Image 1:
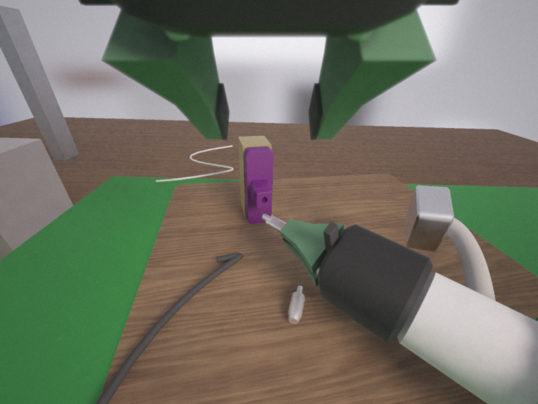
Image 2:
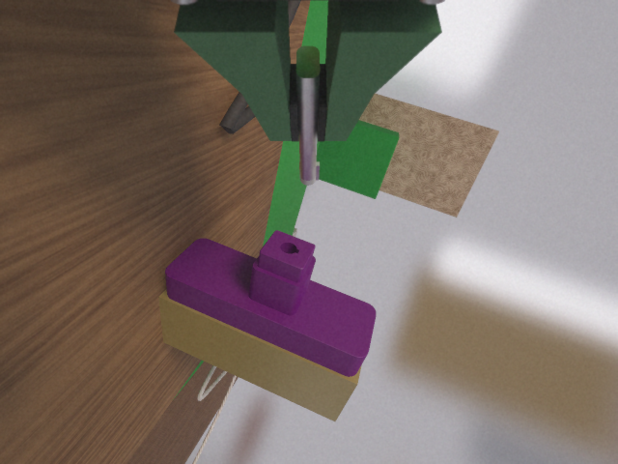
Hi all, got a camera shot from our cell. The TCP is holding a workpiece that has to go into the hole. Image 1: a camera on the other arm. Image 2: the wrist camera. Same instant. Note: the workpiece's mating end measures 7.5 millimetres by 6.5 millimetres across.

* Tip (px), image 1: [264, 216]
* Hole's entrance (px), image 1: [264, 200]
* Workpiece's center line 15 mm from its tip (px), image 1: [274, 222]
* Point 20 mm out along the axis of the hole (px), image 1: [268, 209]
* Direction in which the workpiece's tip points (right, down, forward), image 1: [-0.73, -0.37, 0.57]
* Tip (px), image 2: [308, 178]
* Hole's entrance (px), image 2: [288, 247]
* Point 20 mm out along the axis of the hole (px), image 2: [297, 211]
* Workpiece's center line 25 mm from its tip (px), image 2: [308, 139]
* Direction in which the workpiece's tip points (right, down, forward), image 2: [0.00, 0.38, 0.93]
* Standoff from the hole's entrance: 31 mm
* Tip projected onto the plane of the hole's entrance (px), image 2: [294, 237]
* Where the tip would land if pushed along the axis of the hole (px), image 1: [257, 201]
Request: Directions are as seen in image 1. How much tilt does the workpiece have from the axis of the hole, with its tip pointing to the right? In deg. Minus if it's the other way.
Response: -30
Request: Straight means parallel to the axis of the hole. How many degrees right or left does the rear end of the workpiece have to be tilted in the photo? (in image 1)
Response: 30° left.
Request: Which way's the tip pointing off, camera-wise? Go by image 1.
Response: Toward the camera.
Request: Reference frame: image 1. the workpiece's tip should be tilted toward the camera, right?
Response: no
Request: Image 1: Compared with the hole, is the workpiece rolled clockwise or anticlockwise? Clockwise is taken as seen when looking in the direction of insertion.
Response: Anticlockwise
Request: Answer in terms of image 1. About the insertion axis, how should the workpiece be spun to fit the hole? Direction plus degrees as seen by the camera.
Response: CW 22°
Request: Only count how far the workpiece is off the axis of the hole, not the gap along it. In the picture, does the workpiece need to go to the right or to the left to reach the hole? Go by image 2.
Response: It needs to go to the left.
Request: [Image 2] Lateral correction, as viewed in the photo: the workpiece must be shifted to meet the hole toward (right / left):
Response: Left
